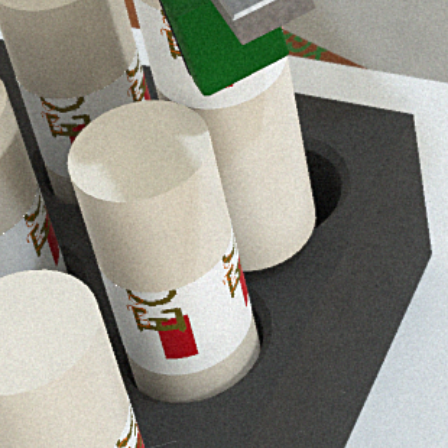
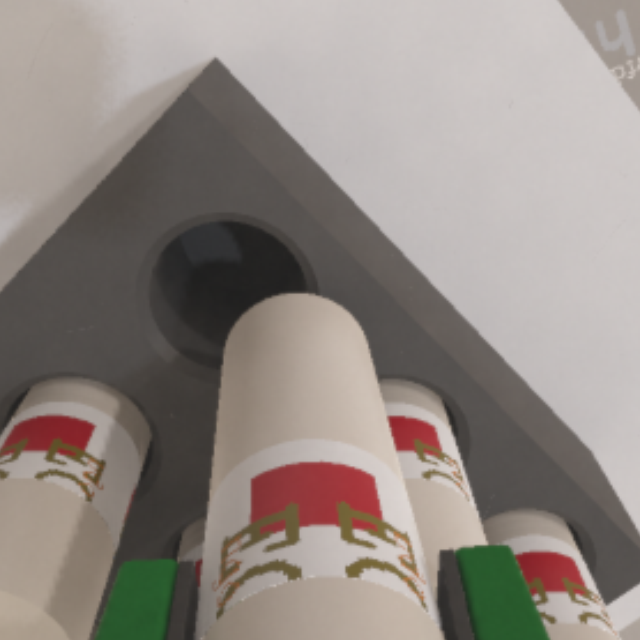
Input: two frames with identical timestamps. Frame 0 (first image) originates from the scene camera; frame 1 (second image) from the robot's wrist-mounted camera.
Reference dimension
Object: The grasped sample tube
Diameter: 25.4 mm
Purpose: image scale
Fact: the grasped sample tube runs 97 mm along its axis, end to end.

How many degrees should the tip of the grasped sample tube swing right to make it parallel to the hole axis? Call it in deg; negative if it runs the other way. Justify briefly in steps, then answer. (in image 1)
Tip at (255, 225)
30 mm back along its center line: (234, 127)
If it were straight, that would be at (232, 123)
The difference has a component of 1.1 px right
At about 5.16 px/mm, that's 1.1 / 5.16 = 0.2 mm
Its tail end leans asin(0.2 / 30) = 0° that way
=> 0

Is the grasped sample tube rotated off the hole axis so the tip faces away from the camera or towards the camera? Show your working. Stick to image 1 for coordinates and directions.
Tip at (255, 225)
30 mm back along its center line: (234, 127)
If it were straight, that would be at (232, 123)
The difference has a component of 3.9 px towards the camera
At about 3.48 px/mm, that's 3.9 / 3.48 = 1.1 mm
Its tail end leans asin(1.1 / 30) = 2° that way, so its tip points away from the camera
=> Away

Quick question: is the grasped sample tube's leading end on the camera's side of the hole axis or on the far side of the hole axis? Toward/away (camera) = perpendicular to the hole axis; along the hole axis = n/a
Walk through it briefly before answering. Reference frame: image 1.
Image 1: tip at (255, 225), hole at (276, 187)
Image 2: tip at (296, 359), hole at (228, 303)
Let g be the gap along the axis, d the offset away from image 1's camera, and s the offset to the right in image 1
s ≈ -6.0 mm
In image 1 it looks -6.8 mm out along the axis: 0.7 g + 0.72 d + 0.01 s = -6.8
In image 2 it looks 13.6 mm across the axis (right is positive): -1.0 d - 0.02 s = 13.6
Solving: g = 4.2 mm, d = -13.5 mm
=> Camera's side

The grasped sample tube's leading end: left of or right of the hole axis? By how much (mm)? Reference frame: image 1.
6.0 mm left
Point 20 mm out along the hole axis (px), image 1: (262, 121)
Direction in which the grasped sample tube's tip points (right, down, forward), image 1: [0.02, 0.76, 0.65]
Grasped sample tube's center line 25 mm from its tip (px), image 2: (302, 431)
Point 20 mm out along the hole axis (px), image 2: (218, 351)
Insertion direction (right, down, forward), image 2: [-0.04, -0.46, 0.89]
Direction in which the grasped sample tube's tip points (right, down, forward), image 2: [-0.08, -0.46, 0.88]
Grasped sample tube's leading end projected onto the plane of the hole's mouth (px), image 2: (296, 349)
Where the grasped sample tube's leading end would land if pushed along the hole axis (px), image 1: (258, 239)

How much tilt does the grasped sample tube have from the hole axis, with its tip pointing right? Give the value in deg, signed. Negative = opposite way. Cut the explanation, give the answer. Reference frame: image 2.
-2
